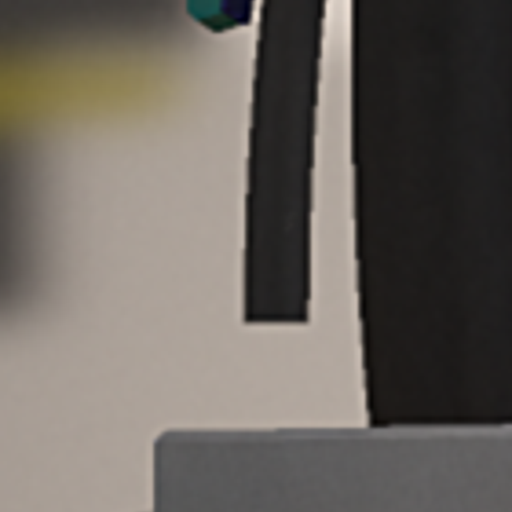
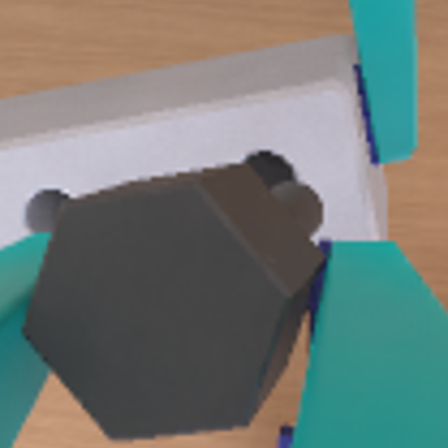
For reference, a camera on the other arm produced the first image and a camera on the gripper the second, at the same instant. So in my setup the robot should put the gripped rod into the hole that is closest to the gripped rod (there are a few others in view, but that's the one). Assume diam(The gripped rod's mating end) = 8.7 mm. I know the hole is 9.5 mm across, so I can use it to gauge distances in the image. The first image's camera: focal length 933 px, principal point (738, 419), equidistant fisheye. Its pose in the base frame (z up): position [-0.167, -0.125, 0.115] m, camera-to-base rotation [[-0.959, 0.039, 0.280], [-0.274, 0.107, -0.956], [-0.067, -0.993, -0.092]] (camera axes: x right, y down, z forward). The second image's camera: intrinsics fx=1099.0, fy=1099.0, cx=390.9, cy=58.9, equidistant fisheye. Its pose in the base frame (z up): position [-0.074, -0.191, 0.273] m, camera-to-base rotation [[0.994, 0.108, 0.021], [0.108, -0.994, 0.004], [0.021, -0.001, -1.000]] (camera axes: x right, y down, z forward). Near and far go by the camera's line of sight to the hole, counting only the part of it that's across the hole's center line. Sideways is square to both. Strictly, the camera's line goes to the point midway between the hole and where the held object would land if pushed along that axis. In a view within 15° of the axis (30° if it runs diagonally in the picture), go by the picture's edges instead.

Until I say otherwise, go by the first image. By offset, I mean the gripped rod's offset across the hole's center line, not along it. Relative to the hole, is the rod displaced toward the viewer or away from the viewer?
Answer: Away from the viewer
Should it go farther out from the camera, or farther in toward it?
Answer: Farther in toward the camera, 3 mm.
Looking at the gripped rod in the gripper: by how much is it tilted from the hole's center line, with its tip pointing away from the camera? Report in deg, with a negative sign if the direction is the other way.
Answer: 11
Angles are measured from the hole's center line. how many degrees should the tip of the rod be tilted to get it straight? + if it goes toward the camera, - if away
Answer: +11°
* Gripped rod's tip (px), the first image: (276, 323)
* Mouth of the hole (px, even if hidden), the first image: (306, 436)
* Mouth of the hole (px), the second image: (265, 181)
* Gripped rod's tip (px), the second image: (292, 211)
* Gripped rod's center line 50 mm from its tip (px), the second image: (207, 275)
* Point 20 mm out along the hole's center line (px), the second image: (249, 223)
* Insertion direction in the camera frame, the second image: [0.00, -0.18, 0.98]
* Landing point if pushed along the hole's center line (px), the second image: (300, 182)
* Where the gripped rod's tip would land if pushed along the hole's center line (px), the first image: (272, 437)
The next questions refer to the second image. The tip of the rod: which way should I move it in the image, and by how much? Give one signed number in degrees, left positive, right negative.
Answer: 8°
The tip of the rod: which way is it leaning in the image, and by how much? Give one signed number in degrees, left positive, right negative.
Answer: -8°
